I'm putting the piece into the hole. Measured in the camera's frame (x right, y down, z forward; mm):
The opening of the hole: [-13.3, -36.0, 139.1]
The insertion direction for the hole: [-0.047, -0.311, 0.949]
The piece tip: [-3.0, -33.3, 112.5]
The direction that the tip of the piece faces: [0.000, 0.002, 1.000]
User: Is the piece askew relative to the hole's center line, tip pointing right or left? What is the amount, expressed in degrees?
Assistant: right, 3°
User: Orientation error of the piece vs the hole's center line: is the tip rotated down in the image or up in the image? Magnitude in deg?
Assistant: down, 18°
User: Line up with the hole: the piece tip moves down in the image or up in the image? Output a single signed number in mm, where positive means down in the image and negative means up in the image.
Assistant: +6
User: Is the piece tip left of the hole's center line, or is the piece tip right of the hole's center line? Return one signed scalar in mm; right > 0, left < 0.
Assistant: +9
